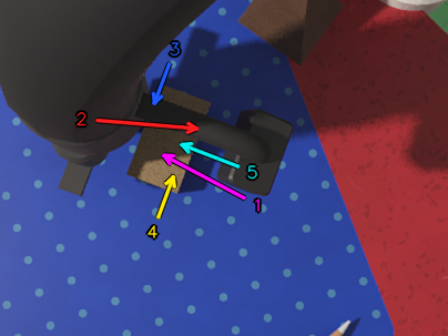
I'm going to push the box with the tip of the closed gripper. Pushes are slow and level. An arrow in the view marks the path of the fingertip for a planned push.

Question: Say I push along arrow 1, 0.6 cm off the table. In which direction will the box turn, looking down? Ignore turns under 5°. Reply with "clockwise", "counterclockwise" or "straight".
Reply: clockwise
